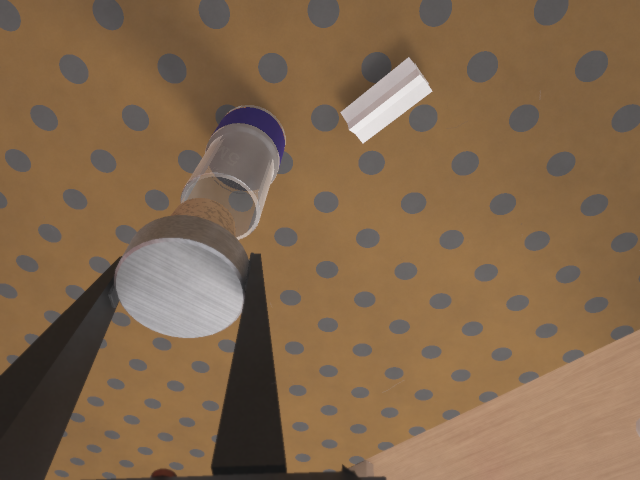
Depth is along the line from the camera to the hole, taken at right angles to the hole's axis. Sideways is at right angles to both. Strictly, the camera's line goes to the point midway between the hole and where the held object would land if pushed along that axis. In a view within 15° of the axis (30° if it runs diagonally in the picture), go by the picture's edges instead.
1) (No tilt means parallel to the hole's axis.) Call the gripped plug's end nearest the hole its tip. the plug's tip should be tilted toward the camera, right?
yes
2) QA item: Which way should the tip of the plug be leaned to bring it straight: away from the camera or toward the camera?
The tip should be leaned 4° toward the camera.
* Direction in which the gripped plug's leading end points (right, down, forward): [-0.03, -0.55, 0.83]
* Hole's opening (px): (220, 209)
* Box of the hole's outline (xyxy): [184, 176, 256, 238]
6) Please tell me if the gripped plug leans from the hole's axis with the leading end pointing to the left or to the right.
Left
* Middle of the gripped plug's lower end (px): (203, 225)
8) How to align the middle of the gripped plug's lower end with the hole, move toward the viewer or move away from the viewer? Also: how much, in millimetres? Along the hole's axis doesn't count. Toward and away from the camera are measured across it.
3 mm toward
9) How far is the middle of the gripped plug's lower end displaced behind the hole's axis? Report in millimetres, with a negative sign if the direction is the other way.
3
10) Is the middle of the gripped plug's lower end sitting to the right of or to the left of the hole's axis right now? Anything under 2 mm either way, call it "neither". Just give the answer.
Left
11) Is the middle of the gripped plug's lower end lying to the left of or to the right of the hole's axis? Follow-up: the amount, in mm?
4 mm left
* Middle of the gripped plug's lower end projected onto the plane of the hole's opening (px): (211, 210)
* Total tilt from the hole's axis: 5°
